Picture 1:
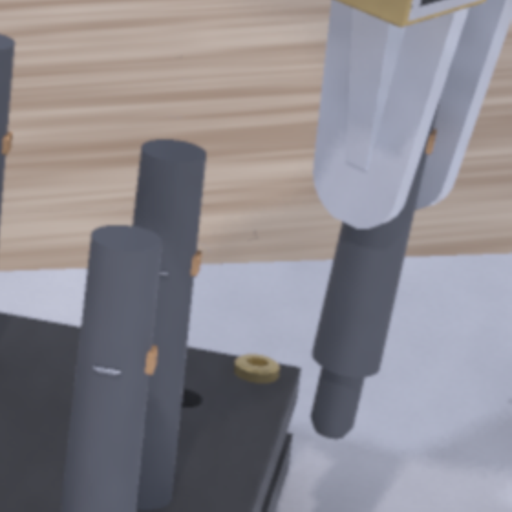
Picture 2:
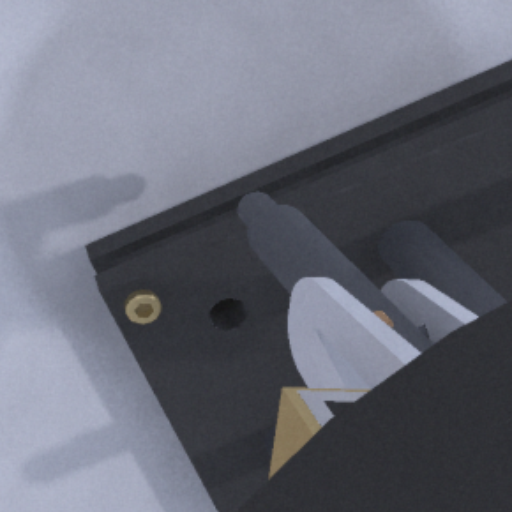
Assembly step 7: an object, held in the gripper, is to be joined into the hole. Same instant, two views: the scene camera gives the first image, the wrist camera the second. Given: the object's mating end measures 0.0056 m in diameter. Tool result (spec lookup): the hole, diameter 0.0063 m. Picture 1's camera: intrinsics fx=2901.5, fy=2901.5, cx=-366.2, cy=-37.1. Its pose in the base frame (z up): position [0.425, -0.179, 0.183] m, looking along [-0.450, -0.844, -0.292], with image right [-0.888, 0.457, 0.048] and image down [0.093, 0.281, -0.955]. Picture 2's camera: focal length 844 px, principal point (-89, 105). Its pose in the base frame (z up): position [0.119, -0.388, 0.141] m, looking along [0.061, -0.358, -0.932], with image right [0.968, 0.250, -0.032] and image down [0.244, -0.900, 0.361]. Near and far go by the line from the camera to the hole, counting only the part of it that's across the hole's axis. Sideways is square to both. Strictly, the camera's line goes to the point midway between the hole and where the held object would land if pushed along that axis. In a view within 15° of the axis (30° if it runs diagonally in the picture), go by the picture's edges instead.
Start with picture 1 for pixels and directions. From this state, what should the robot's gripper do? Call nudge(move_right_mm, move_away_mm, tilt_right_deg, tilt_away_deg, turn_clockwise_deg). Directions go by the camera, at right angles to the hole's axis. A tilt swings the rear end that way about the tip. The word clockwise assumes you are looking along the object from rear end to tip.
nudge(-19.9, 12.5, -5, 3, 0)
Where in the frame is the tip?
(329, 431)
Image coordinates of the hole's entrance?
(178, 397)
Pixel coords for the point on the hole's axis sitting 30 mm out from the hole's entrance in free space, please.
(201, 190)
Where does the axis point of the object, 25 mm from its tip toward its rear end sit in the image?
(368, 258)
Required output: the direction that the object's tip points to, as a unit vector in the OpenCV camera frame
[-0.11, 0.93, 0.36]
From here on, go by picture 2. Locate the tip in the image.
(252, 204)
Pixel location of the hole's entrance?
(228, 314)
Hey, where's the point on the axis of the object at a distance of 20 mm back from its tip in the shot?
(304, 261)
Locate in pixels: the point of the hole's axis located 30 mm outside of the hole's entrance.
(296, 441)
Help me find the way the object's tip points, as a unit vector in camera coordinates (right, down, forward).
[0.03, -0.27, 0.96]
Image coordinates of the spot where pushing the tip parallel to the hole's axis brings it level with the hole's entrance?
(243, 192)
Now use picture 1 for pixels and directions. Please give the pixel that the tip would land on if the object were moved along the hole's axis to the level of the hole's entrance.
(325, 460)
